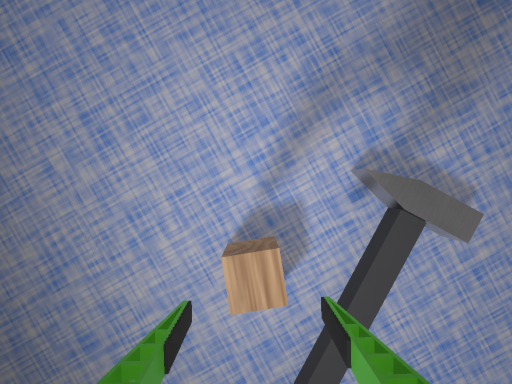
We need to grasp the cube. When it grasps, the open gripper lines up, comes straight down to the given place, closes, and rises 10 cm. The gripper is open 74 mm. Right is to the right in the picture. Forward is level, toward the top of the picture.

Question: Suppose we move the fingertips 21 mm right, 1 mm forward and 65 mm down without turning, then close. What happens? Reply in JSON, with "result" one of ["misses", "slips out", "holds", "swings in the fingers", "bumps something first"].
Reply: {"result": "bumps something first"}

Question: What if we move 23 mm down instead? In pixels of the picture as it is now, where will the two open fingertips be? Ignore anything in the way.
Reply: [200, 293] and [311, 290]

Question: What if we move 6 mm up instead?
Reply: [189, 316] and [323, 312]
